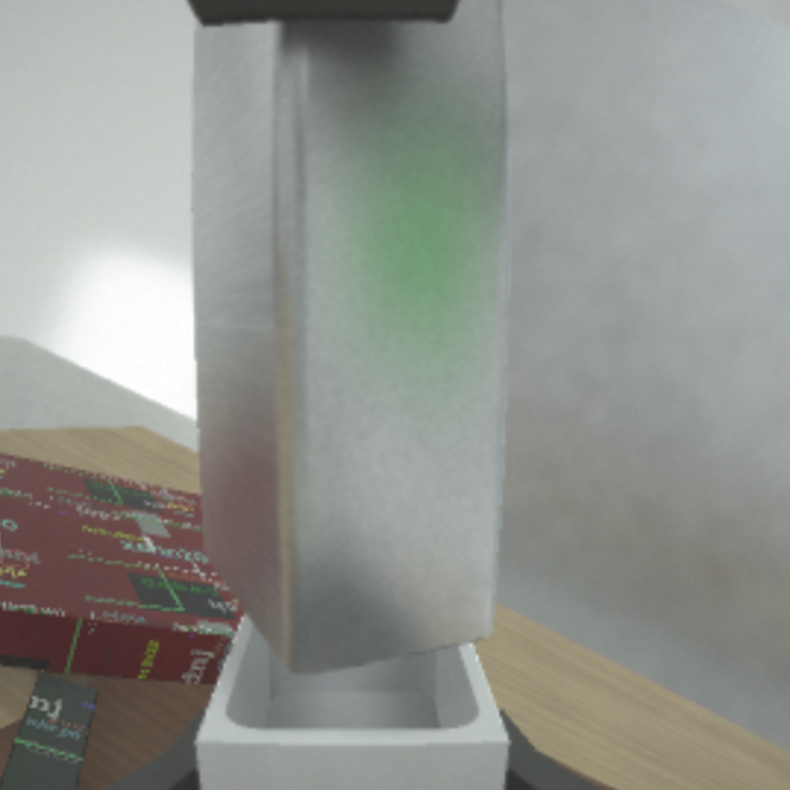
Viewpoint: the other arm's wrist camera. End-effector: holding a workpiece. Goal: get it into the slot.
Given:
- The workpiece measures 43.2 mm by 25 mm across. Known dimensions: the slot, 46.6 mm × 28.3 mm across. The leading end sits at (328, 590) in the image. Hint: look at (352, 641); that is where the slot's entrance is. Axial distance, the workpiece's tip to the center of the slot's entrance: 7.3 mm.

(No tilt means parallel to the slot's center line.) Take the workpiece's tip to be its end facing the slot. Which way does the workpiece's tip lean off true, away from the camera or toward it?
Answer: Away

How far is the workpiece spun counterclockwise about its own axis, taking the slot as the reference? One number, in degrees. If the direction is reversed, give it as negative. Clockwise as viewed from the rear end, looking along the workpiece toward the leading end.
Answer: 23

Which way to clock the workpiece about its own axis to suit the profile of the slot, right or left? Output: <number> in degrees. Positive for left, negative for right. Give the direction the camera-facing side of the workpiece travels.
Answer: 23

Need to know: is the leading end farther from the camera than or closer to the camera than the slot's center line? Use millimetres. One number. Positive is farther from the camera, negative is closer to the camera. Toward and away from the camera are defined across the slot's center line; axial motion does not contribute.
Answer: -0.1

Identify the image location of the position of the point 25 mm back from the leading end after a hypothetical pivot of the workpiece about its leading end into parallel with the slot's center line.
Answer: (327, 398)

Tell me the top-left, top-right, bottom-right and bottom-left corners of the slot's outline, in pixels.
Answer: (267, 584), (437, 584), (485, 728), (219, 728)

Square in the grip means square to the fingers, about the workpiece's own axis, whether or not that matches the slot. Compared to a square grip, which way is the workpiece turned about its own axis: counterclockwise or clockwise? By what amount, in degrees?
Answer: 23° counterclockwise

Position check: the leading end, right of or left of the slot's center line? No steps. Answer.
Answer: Left

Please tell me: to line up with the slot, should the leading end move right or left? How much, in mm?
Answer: 3.1 mm right

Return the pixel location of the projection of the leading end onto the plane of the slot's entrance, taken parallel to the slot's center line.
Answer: (329, 641)

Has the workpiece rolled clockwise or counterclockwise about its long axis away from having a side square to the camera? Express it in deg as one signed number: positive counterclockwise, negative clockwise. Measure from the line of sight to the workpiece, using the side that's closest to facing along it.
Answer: 21

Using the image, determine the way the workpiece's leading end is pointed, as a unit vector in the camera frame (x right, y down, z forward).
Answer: [0.00, 0.95, 0.31]

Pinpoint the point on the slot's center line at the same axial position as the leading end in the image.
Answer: (352, 590)
